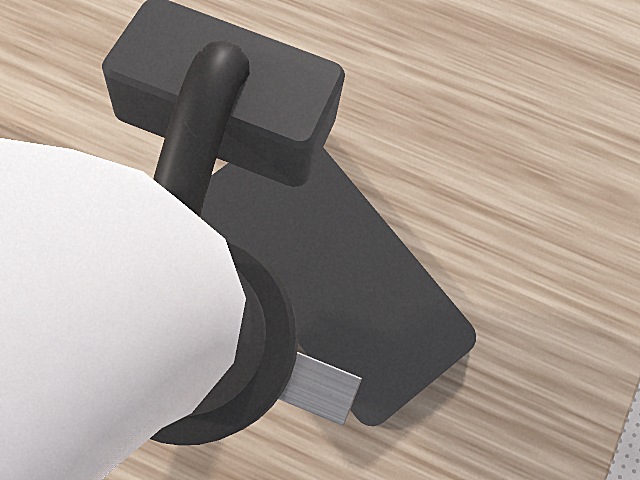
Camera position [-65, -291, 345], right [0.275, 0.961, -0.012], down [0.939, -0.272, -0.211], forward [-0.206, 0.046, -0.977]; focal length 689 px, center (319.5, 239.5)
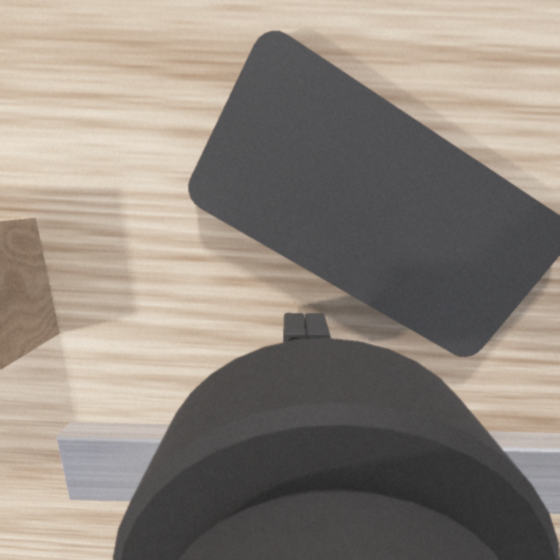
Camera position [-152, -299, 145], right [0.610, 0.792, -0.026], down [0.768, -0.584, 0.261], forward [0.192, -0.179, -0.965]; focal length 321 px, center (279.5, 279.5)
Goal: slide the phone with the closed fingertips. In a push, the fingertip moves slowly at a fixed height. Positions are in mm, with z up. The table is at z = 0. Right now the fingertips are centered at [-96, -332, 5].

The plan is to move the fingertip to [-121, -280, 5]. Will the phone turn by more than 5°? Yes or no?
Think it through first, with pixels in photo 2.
The push goes from [303, 335] to [366, 223].
In photo 2, it goes mostly up.
The center of mass is at [377, 212].
The push's line passes through the center of mass.
Pushing up, through the center of mass, slides it with almost no turn.
Answer: No

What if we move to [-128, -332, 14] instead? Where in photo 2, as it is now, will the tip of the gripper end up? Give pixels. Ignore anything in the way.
[260, 289]

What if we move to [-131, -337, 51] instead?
[232, 323]

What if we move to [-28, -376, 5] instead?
[314, 472]
